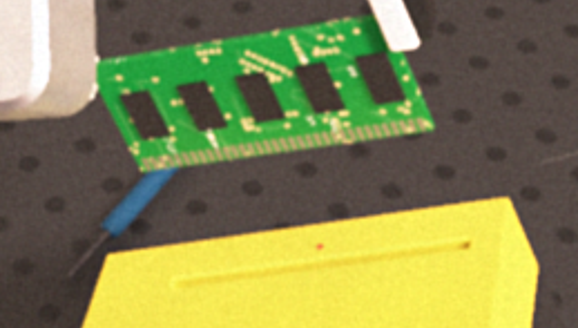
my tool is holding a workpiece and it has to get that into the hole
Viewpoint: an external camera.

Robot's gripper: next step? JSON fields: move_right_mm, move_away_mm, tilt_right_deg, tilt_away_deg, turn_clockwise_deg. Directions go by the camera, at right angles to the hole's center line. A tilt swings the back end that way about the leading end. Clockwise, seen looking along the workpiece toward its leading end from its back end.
{"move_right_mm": -4.7, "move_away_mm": -9.6, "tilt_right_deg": 0, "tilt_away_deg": 1, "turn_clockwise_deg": -1}
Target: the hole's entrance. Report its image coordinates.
(316, 263)
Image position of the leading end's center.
(284, 149)
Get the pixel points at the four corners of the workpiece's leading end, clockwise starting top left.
(149, 166), (428, 126), (427, 131), (148, 171)
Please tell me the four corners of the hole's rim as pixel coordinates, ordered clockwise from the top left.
(175, 278), (468, 238), (466, 247), (173, 286)
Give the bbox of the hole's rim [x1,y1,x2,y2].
[173, 238, 468, 286]
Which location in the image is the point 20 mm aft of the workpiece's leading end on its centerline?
(251, 82)
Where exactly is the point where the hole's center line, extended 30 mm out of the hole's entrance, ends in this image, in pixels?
(268, 164)
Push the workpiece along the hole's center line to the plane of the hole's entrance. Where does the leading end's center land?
(323, 229)
